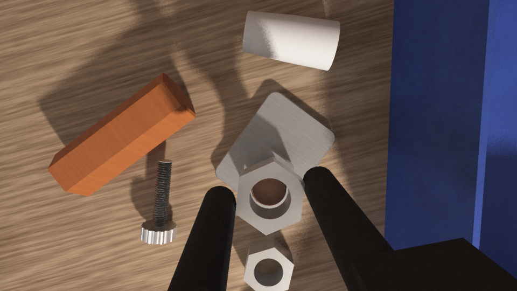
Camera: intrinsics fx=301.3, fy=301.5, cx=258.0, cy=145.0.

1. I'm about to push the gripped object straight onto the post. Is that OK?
Yes. It's lined up and straight, so slide it straight on.

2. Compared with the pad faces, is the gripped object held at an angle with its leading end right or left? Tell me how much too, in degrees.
0.1 degrees right
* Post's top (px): (269, 189)
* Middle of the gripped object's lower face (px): (269, 190)
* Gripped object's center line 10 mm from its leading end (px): (269, 196)
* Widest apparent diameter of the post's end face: 33 px
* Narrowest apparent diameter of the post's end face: 32 px

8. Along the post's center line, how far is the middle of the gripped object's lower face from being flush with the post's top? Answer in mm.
Unclear when looking along the axis: about 0 to 9 mm. A side view would help.
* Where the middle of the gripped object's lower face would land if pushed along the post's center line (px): (269, 188)
